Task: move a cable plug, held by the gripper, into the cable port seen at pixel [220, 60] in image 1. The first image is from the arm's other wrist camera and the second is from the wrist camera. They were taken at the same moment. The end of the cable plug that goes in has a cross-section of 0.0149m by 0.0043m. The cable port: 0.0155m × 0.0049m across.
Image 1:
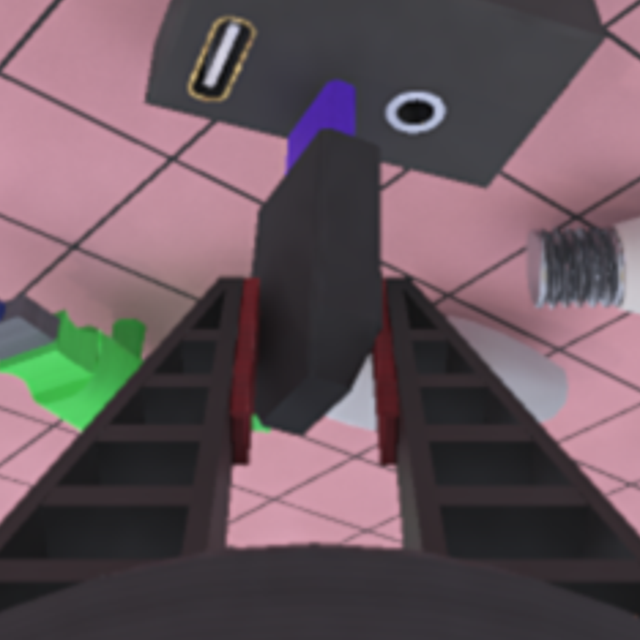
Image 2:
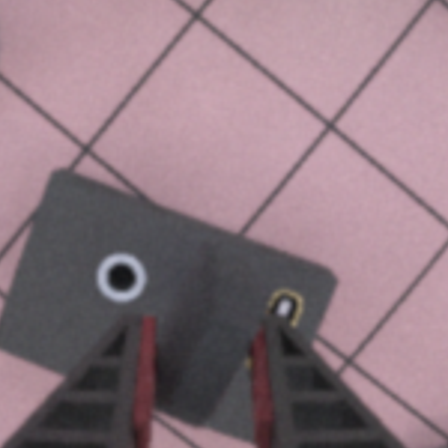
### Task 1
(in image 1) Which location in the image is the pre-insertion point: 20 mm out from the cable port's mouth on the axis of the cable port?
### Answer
(209, 175)

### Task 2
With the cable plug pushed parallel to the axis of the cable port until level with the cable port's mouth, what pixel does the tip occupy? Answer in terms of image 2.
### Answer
(197, 287)

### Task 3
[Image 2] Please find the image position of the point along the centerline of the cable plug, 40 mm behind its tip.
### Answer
(209, 359)

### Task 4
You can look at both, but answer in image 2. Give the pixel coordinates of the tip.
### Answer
(197, 289)

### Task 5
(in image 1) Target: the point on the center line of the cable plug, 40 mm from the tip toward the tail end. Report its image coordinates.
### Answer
(306, 375)

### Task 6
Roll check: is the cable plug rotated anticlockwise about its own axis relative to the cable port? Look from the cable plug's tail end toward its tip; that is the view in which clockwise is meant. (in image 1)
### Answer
no

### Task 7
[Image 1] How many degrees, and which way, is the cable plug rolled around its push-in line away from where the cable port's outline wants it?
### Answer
6° clockwise.

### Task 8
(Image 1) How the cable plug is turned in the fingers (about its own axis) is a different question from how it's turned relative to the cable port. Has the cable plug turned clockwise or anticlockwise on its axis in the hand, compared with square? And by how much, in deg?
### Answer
clockwise, 27°

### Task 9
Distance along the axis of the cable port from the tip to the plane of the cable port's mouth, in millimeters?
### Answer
2.1 mm

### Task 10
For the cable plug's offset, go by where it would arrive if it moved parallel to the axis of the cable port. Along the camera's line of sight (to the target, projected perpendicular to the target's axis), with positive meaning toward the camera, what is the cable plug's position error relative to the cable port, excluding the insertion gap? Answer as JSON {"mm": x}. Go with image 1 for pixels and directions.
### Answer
{"mm": -7.8}

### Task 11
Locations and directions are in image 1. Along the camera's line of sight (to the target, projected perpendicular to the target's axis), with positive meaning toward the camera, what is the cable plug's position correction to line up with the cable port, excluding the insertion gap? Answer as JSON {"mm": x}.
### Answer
{"mm": 7.8}

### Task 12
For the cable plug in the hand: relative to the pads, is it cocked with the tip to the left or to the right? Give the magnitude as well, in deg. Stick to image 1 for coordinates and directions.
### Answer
right, 3°

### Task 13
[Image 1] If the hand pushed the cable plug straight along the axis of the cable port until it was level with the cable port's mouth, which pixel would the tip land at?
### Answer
(320, 104)

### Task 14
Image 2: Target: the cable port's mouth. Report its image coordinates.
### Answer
(274, 333)

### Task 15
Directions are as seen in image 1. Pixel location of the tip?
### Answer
(321, 114)

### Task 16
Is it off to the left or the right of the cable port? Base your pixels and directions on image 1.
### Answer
right

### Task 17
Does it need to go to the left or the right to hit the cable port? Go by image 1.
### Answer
left

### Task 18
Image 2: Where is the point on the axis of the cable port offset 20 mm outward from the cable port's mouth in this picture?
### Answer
(284, 366)

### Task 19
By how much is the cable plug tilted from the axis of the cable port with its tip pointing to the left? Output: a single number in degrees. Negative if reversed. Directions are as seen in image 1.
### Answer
-3
